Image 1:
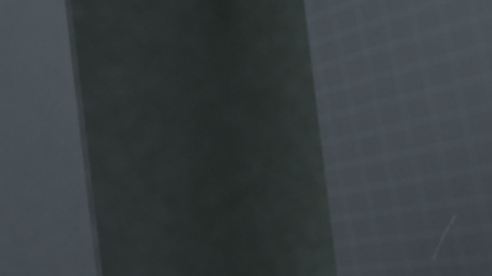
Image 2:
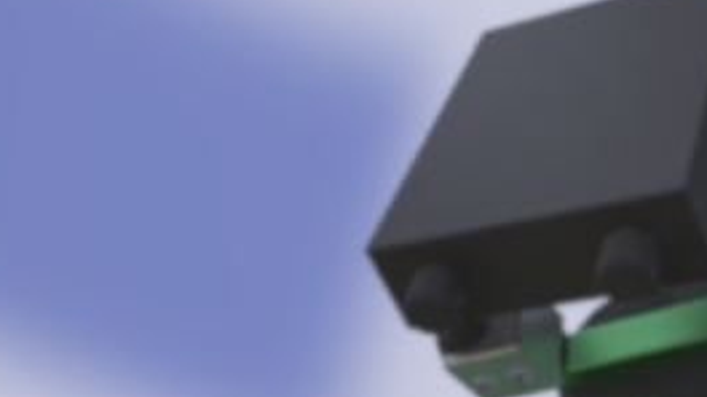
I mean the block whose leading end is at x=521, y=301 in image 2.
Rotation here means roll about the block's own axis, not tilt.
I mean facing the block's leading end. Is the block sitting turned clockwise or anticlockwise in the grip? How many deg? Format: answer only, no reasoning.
clockwise, 5°

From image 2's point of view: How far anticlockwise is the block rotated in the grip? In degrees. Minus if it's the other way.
-5

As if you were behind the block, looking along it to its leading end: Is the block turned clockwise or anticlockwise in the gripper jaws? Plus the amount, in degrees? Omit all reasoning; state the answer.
anticlockwise, 5°

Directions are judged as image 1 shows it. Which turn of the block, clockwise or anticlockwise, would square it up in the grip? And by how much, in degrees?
clockwise, 5°
